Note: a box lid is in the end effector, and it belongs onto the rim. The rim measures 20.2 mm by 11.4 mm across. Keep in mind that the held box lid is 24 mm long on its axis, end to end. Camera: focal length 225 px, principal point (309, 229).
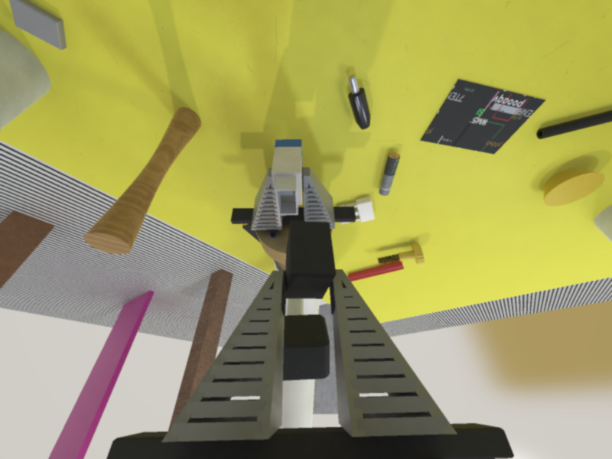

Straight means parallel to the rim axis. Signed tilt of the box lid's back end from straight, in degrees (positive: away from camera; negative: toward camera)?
+3°

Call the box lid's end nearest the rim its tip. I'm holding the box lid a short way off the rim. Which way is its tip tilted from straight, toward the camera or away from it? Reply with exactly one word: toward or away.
toward

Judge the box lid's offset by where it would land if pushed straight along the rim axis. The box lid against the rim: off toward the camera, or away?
toward the camera

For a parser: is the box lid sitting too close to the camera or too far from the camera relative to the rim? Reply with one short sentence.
It is too close to the camera.

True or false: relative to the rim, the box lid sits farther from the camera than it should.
False

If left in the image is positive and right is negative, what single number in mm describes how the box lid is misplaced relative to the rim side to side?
-10.1 mm

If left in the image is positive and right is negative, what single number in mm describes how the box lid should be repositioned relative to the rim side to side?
+10.1 mm

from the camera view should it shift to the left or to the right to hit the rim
to the left

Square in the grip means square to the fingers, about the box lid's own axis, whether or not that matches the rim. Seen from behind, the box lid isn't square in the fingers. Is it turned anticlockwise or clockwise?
clockwise

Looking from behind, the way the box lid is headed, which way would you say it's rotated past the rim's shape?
Clockwise.

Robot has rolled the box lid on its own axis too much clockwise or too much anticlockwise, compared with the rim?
clockwise

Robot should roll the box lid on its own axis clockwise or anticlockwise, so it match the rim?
anticlockwise
